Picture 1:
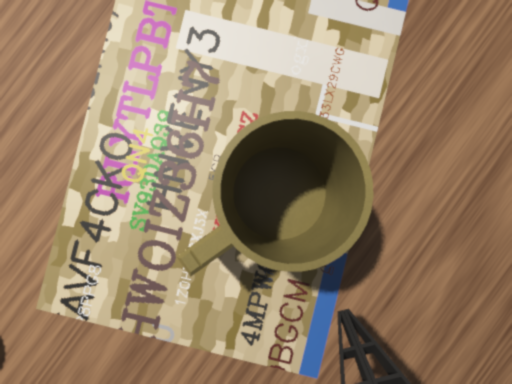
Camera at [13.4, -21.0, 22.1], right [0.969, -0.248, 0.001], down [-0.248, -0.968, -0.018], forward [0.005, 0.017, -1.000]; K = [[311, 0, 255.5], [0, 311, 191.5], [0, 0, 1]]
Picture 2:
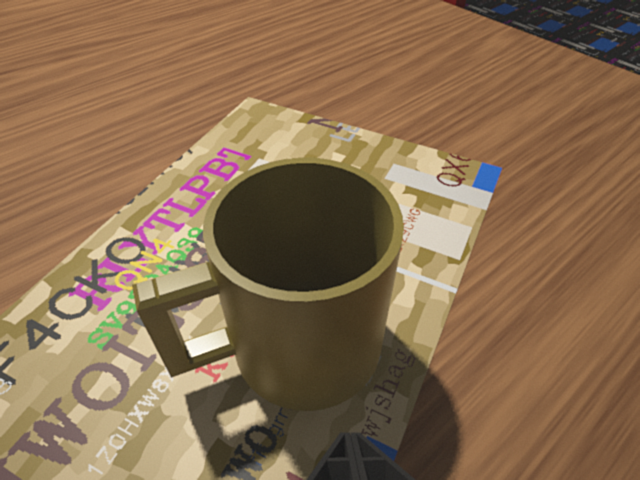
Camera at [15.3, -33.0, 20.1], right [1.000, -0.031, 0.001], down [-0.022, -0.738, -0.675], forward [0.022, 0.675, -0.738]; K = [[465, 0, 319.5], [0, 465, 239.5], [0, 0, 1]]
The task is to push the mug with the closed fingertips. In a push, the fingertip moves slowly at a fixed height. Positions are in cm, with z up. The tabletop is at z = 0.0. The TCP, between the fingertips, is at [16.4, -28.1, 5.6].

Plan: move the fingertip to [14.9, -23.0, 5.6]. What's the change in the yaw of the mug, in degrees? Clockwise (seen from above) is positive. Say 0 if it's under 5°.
0

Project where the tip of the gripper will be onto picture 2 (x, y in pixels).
[301, 304]

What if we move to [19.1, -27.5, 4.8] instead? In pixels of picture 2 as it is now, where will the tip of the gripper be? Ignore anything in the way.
[432, 431]

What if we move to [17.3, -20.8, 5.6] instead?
[360, 259]

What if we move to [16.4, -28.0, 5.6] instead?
[351, 442]
